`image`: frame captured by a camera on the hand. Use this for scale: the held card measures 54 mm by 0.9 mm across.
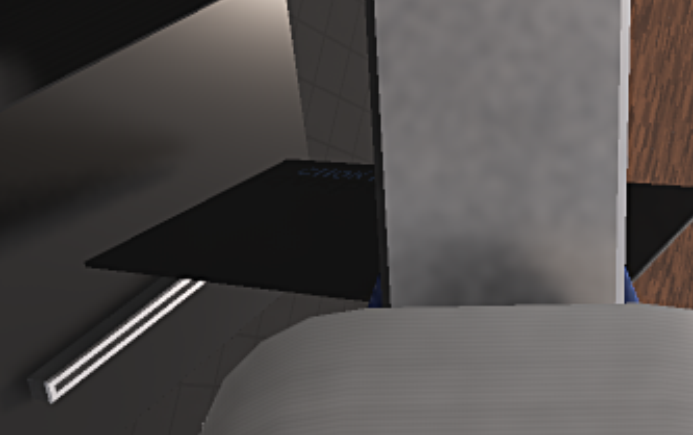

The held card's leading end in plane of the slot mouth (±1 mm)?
no
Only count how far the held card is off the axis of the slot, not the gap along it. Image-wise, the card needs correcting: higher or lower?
Lower
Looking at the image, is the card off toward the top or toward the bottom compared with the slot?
It's off toward the top of the image.
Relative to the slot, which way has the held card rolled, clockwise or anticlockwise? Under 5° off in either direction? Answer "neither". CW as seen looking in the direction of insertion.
clockwise
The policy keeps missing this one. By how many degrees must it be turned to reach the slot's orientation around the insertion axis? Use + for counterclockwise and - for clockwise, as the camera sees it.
7°
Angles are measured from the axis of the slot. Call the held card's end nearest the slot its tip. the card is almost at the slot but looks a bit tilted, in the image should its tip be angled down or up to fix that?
its tip should be angled up.
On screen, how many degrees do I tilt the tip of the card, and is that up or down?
4°, up
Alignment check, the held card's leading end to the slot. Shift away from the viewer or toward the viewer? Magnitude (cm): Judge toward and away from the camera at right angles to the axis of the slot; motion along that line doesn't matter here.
away, 0.61 cm
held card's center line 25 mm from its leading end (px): (314,218)
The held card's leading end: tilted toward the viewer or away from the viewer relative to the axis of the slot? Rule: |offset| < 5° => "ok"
ok
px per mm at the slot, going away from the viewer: 3.5
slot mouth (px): (163,305)
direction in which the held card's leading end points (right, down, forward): [-0.90, -0.08, 0.43]
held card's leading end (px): (195,207)
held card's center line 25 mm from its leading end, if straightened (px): (316,230)
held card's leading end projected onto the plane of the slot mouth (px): (164,201)
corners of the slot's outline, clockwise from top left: (58,382), (249,235), (250,241), (60,390)
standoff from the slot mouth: 0.68 cm
